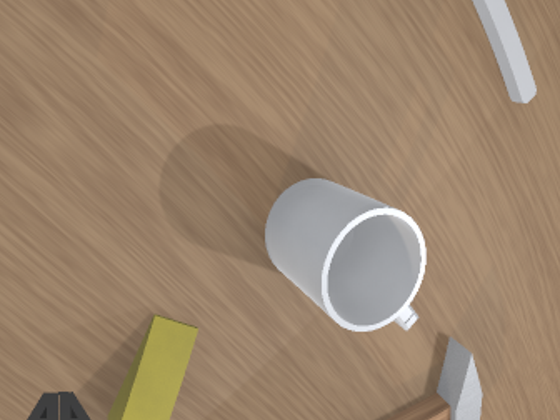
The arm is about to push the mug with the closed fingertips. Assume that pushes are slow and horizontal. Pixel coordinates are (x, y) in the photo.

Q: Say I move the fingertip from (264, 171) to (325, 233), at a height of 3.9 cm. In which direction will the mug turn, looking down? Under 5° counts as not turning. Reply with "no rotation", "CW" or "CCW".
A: no rotation
